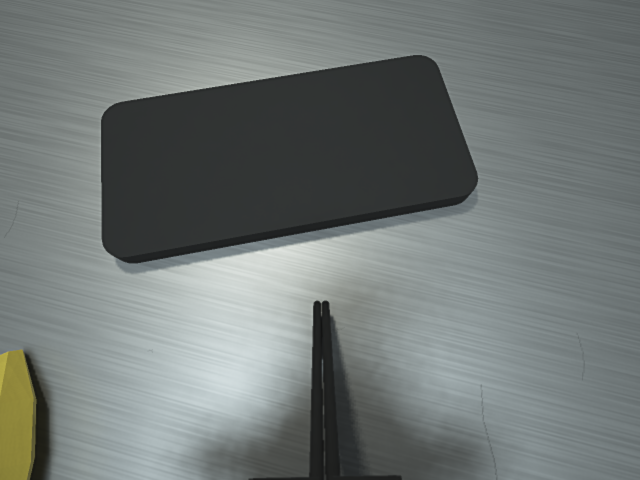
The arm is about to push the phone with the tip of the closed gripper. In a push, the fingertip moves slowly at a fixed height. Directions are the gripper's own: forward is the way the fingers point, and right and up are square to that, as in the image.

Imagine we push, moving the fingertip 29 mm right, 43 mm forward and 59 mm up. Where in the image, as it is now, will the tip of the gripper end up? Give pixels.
(382, 154)

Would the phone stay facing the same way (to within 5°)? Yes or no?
No
